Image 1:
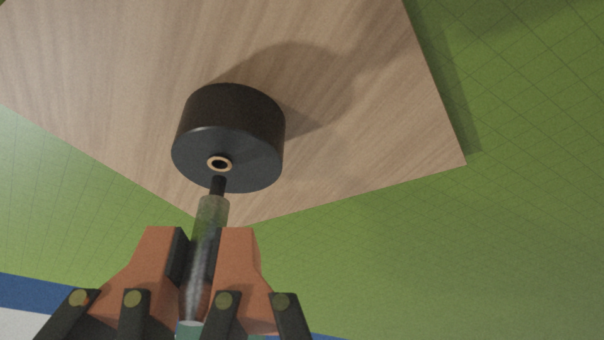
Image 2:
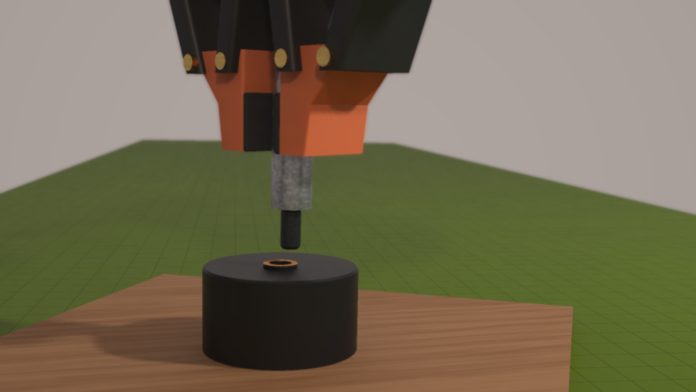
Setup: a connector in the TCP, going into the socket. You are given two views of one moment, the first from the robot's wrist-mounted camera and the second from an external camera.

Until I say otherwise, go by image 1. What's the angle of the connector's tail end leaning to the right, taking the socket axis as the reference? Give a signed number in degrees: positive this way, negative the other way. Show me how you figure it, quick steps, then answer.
Tip at [219, 177]
50 mm back along its center line: [192, 316]
If it were straight, that would be at [192, 316]
The difference has a component of 0.5 px to the right
At about 3.47 px/mm, that's 0.5 / 3.47 = 0.1 mm
Its tail end leans asin(0.1 / 50) = 0° that way
So: 0

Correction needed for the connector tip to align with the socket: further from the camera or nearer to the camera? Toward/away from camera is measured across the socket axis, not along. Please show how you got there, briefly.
Image 1: tip at [219, 177], socket at [219, 164]
Image 2: tip at [290, 248], socket at [280, 262]
Let g be the gap along the axis, d the offset away from image 1's camera, and s the offset to the right in image 1
s ≈ 1.0 mm
In image 1 it looks 4.7 mm out along the axis: 0.82 g + 0.58 d = 4.7
In image 2 it looks 2.6 mm across the axis (right is positive): 0.93 d - 0.37 s = 2.6
Solving: g = 3.5 mm, d = 3.2 mm
So: Nearer

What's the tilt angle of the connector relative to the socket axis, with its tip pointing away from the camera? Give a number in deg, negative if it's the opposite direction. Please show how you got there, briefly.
If it were straight, the connector would be seen about 57° from end-on
It's seen about 57° from end-on
Its tail end leans 57 - 57 = 0°
So: 0
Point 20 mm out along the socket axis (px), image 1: [210, 211]
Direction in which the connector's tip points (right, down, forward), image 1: [0.03, -0.82, 0.58]
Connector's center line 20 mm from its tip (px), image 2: [291, 174]
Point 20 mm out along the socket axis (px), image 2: [281, 188]
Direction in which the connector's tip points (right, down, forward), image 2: [-0.03, 0.99, 0.10]
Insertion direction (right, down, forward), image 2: [-0.02, 0.99, 0.11]
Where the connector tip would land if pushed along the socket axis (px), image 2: [290, 261]
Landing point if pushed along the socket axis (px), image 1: [221, 169]

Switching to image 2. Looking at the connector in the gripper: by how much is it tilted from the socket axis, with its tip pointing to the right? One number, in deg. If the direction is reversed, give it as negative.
-1
